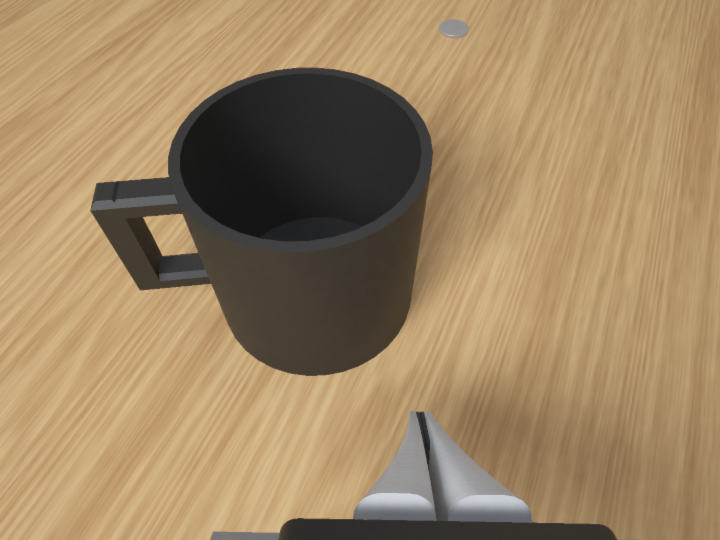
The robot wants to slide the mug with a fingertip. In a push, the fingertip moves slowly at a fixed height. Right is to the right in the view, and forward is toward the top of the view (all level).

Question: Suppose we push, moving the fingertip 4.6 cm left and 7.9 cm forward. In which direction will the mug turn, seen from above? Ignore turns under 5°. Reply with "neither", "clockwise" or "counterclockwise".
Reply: neither

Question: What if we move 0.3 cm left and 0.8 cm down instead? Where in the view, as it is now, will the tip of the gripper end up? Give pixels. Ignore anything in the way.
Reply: [407, 439]

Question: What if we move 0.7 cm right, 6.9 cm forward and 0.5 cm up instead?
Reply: [426, 240]
